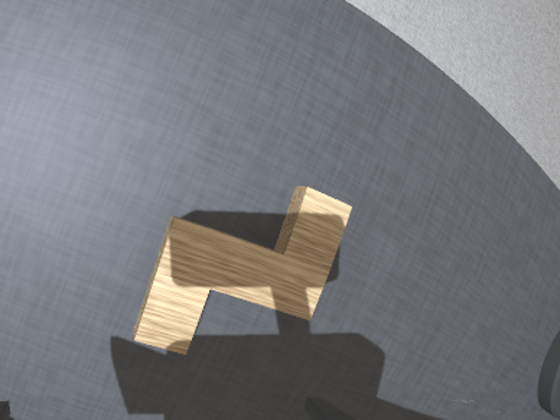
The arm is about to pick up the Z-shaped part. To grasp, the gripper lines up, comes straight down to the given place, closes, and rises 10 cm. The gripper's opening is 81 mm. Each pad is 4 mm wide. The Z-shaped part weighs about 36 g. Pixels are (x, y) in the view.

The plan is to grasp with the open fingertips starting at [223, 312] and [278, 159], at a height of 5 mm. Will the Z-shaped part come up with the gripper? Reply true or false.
true
